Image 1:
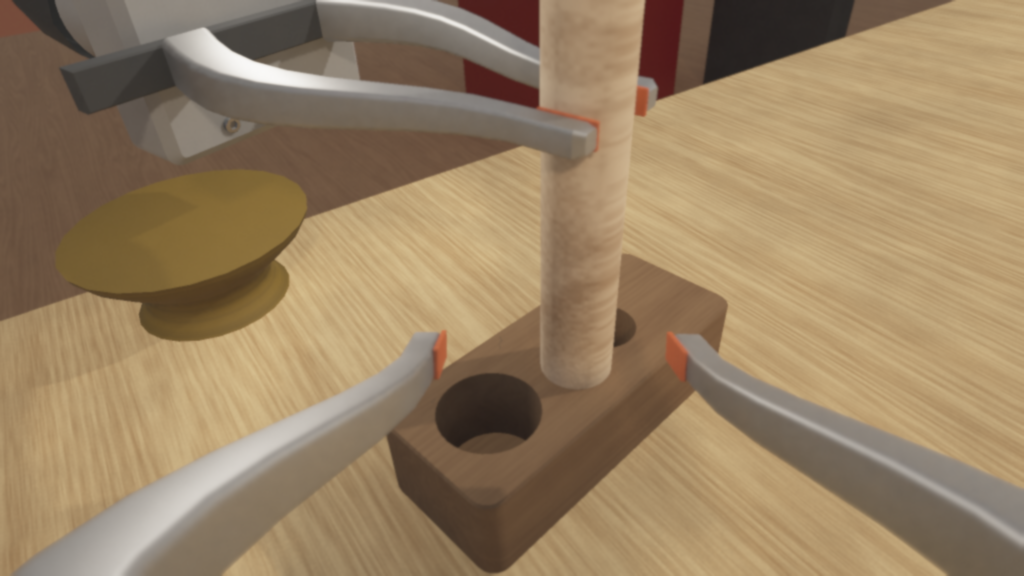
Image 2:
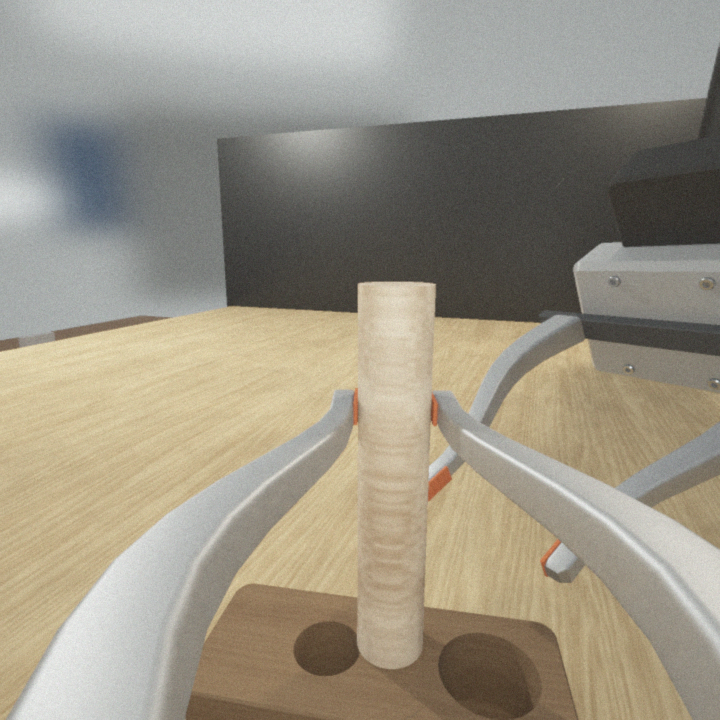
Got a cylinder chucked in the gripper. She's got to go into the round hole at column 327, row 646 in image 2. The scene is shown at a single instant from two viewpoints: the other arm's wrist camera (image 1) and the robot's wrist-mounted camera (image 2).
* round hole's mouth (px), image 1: (602, 325)
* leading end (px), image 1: (575, 363)
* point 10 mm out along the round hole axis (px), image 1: (603, 299)
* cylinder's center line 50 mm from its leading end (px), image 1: (582, 208)
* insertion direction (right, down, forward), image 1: [0.04, 0.80, 0.60]
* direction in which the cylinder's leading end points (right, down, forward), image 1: [0.03, 0.79, 0.61]
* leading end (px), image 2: (389, 641)
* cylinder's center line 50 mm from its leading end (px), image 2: (392, 488)
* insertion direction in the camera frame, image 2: [0.00, 0.97, 0.23]
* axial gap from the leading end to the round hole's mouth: 0.3 mm
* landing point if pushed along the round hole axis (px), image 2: (389, 642)
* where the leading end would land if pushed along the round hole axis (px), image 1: (575, 364)
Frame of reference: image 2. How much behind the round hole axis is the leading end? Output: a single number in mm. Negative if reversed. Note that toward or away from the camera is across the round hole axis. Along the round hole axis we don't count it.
1.8
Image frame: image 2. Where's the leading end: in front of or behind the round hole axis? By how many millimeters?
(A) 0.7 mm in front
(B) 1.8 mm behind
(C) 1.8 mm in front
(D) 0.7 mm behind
B
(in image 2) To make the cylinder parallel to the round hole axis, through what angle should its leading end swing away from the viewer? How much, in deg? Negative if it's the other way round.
1
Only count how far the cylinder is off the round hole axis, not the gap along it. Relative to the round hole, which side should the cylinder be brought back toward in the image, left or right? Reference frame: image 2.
Left
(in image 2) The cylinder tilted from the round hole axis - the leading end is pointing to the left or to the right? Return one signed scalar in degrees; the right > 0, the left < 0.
0
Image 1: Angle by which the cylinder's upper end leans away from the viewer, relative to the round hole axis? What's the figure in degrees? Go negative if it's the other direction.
0
